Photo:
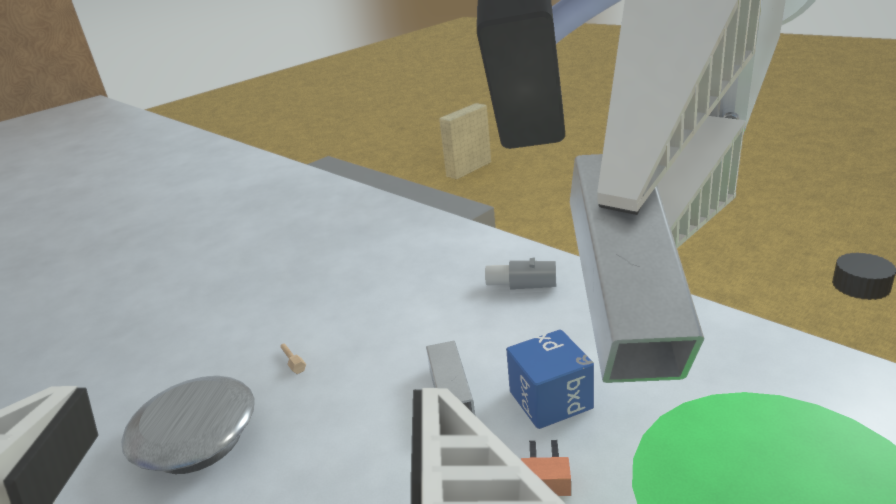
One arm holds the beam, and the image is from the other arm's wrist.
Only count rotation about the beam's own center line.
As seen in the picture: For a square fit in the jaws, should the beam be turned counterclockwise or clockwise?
Counterclockwise
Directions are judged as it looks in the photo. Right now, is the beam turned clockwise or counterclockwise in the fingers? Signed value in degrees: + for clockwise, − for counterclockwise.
+10
